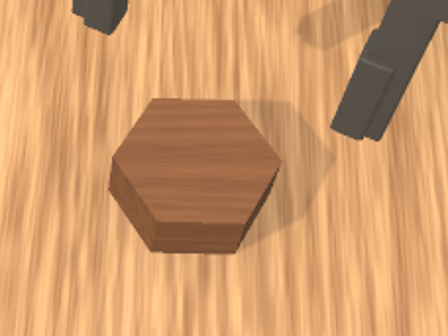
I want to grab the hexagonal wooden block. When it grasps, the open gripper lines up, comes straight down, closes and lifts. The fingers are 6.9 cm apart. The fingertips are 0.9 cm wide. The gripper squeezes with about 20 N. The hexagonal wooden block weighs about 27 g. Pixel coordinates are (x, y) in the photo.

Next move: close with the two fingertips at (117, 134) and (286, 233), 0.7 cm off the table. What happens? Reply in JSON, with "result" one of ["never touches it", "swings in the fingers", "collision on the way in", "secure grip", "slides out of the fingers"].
{"result": "secure grip"}
